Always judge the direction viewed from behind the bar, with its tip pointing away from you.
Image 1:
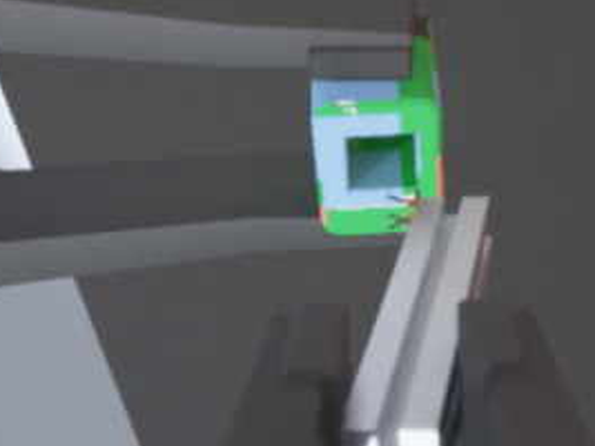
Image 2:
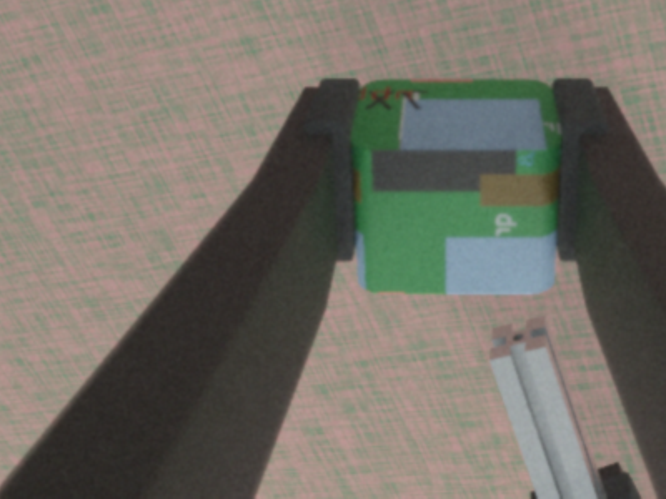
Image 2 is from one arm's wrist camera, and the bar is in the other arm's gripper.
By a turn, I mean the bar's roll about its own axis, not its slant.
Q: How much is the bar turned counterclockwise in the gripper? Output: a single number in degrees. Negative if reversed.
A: +3
